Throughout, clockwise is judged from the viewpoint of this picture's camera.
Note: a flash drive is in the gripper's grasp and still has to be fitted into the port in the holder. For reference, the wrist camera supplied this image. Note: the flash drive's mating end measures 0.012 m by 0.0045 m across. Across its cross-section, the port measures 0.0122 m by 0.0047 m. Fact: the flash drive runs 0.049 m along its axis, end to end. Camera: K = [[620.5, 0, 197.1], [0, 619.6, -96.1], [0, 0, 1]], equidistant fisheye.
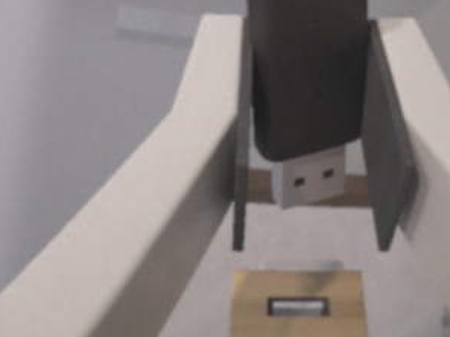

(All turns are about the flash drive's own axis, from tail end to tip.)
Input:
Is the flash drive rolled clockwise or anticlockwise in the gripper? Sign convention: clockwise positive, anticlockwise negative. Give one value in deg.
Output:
-20
